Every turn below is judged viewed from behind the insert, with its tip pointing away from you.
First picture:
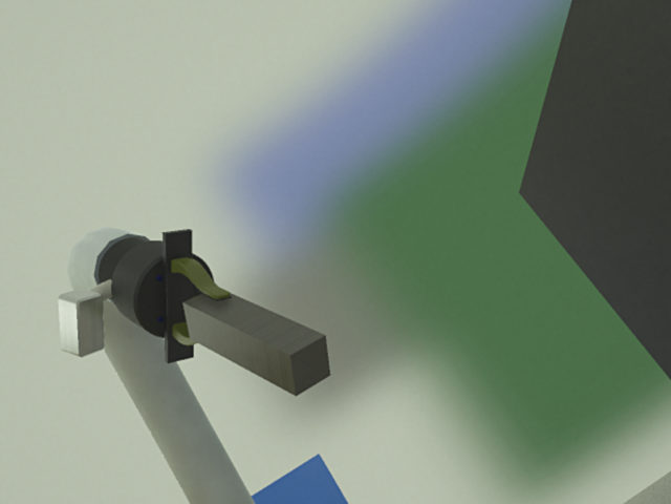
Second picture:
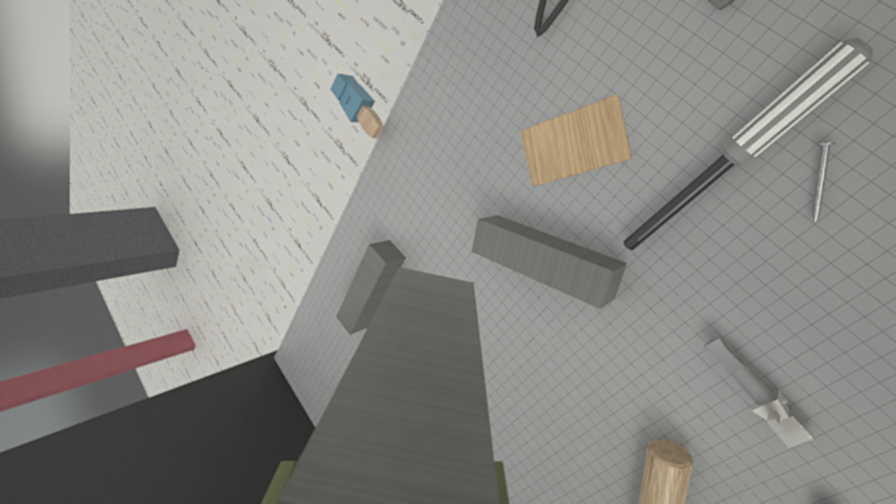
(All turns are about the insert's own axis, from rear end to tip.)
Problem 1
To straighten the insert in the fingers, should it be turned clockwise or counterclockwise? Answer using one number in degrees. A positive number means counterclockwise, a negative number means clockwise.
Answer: 12
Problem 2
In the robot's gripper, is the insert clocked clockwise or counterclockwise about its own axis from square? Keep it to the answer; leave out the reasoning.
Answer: Clockwise
